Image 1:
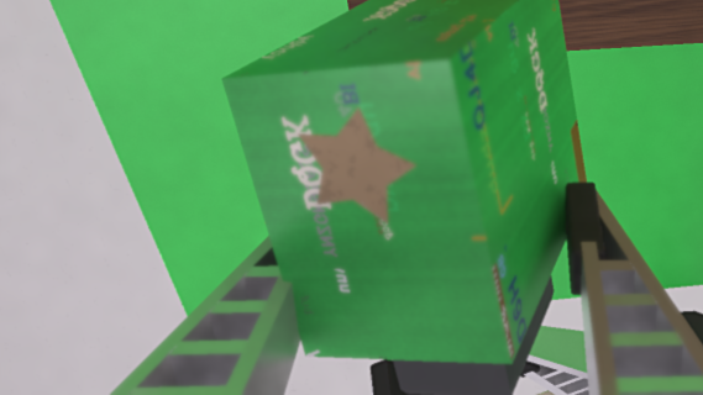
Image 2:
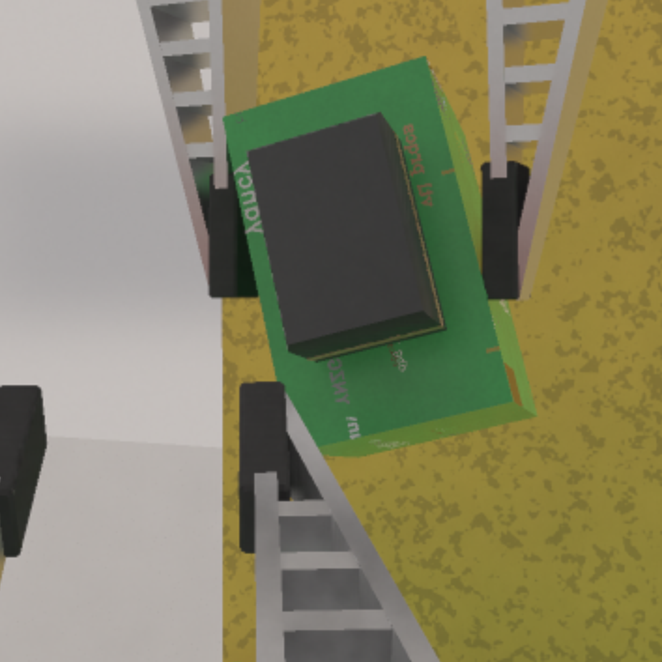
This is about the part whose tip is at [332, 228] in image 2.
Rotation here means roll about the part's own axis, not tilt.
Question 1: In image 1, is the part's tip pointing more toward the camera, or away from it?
Away
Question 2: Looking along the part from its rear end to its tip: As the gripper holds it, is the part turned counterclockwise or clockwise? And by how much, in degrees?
Clockwise, 16°
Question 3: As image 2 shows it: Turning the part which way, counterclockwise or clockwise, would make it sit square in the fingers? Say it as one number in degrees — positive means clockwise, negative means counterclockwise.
16
